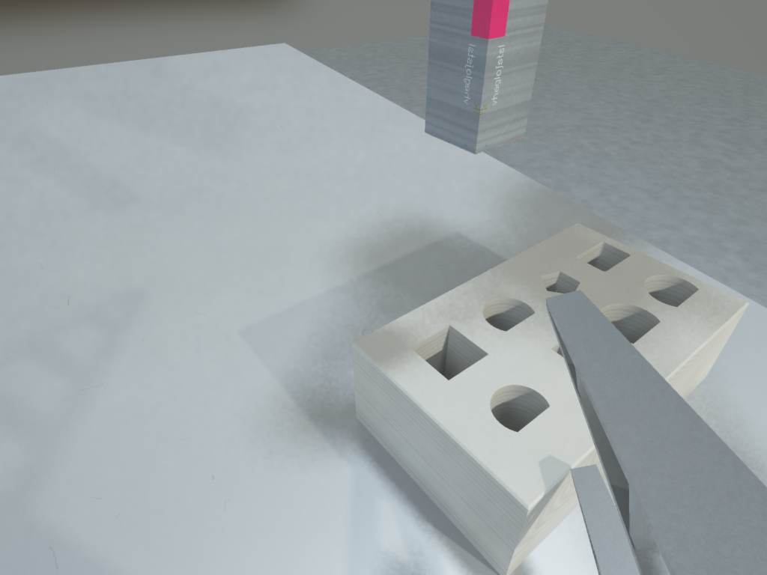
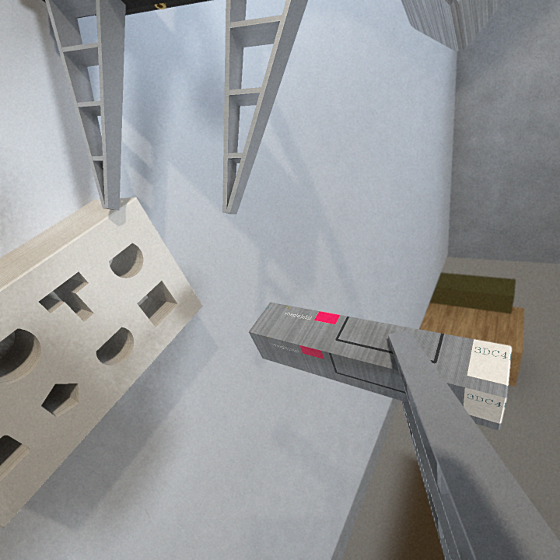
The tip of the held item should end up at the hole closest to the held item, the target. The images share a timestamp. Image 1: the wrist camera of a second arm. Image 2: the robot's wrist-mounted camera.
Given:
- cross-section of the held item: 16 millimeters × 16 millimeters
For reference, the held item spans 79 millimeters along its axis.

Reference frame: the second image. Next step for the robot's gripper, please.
It's lined up and straight, so guide it straight in.
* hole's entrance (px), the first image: (449, 351)
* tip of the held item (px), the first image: (474, 135)
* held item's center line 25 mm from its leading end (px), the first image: (487, 11)
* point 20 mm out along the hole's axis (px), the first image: (454, 302)
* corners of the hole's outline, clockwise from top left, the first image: (410, 347), (449, 325), (488, 354), (448, 380)
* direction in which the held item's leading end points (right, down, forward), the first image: [0.00, 0.78, 0.62]
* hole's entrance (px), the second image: (158, 303)
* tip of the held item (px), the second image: (265, 330)
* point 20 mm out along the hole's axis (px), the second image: (184, 310)
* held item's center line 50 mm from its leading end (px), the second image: (393, 361)
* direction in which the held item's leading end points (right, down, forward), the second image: [-0.82, -0.12, 0.56]
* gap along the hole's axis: 69.5 mm
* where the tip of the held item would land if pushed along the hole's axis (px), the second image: (158, 303)
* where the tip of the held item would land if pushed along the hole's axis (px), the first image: (450, 351)
